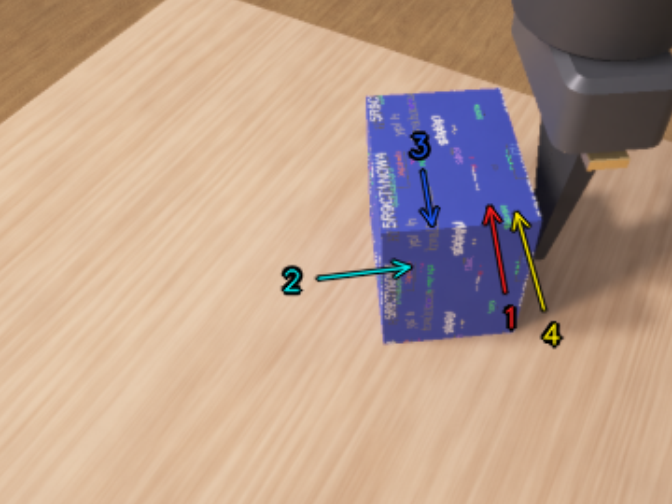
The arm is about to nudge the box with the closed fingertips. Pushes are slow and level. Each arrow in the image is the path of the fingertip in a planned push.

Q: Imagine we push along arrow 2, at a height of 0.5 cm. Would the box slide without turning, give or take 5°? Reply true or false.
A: true

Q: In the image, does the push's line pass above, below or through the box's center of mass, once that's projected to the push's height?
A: Through it

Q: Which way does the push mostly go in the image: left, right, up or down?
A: right

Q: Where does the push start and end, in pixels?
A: From (318, 278) to (409, 267)
